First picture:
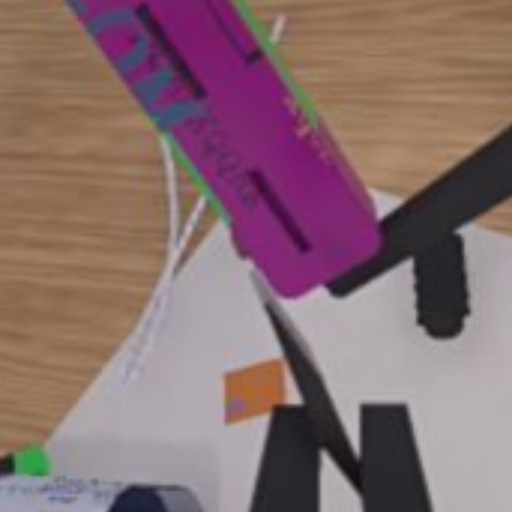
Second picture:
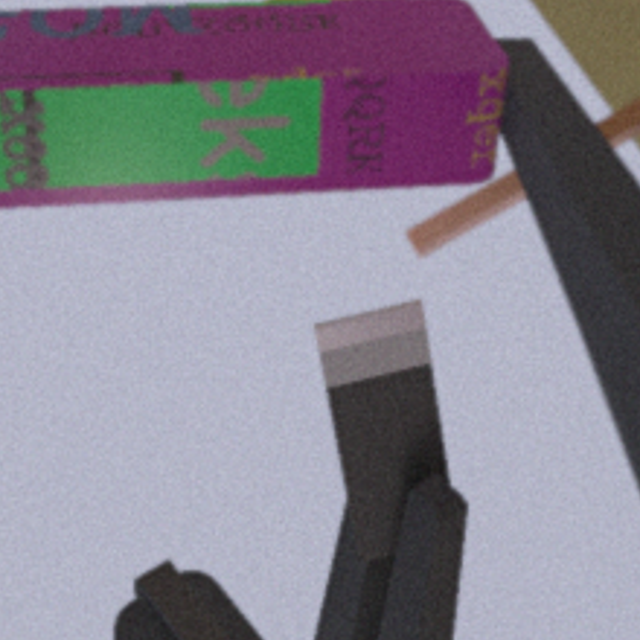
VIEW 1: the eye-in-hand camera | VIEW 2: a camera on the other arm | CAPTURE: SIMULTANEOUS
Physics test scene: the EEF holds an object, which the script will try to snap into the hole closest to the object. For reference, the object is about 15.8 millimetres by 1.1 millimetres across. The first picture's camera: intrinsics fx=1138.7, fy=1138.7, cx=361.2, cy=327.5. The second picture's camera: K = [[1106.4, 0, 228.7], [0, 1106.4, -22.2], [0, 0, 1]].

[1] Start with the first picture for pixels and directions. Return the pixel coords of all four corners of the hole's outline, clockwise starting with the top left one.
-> (246, 175), (257, 168), (312, 249), (302, 255)

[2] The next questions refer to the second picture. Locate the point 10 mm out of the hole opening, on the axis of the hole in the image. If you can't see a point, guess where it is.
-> (355, 202)

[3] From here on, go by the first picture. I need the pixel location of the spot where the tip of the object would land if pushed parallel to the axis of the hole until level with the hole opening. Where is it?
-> (282, 233)

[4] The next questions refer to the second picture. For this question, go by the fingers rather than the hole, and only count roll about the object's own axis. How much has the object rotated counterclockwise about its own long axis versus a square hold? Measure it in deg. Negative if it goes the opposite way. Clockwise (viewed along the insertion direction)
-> 28.6

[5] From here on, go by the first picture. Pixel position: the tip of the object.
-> (279, 309)

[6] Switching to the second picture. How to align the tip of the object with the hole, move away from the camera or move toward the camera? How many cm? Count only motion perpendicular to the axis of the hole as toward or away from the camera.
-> 0.2 cm toward

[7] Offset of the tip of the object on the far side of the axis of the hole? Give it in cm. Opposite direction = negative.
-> 0.2

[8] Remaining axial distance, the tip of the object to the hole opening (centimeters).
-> 3.0 cm

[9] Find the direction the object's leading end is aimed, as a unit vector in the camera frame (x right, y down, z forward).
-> [-0.18, -0.94, -0.28]

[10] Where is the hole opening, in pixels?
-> (359, 138)

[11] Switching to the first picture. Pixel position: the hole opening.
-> (280, 212)

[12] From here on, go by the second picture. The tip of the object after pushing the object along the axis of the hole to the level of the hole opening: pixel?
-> (380, 130)

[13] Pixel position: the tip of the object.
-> (367, 313)

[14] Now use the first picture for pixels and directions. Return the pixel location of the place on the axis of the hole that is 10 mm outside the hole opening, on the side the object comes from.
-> (279, 234)

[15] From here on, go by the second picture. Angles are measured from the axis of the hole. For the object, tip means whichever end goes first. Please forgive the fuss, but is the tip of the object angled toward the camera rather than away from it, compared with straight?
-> No

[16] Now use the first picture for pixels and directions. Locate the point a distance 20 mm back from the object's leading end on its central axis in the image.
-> (311, 383)

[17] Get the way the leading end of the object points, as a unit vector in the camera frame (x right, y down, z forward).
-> [-0.26, -0.49, 0.83]
